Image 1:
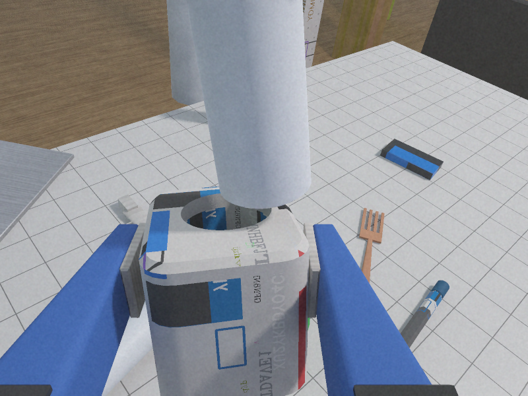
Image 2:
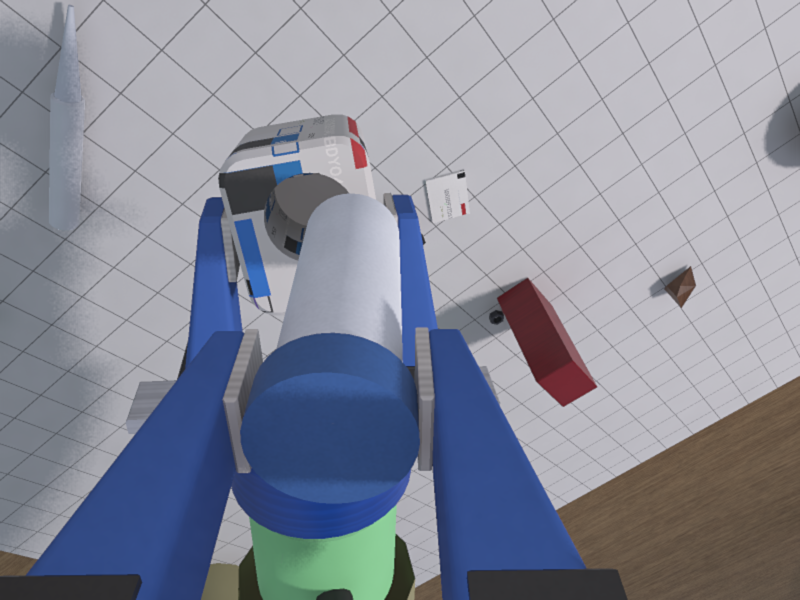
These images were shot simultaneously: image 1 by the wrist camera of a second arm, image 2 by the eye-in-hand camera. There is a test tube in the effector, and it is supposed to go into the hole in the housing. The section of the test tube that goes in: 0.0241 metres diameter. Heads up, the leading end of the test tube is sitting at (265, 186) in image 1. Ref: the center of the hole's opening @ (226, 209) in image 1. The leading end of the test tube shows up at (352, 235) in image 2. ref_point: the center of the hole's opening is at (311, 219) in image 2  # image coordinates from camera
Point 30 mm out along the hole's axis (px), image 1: (219, 99)
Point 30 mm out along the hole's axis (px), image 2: (306, 257)
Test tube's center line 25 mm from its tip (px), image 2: (347, 284)
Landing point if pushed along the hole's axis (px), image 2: (352, 226)
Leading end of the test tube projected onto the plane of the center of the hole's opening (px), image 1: (266, 212)
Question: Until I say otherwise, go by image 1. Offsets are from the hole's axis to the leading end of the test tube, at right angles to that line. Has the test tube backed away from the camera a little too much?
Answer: No
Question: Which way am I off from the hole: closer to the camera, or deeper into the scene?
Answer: Closer to the camera.
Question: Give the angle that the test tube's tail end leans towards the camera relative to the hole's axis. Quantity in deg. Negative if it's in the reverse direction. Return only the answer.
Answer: 8
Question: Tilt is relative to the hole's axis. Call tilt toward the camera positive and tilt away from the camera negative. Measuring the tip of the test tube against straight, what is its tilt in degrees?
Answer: -8°
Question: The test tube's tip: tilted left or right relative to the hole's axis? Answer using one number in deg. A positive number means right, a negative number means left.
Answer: 5
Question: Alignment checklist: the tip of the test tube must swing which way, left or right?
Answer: left
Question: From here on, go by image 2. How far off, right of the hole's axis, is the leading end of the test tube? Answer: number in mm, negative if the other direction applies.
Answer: 11.0
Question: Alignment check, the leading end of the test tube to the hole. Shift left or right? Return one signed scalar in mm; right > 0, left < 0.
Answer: -11.0
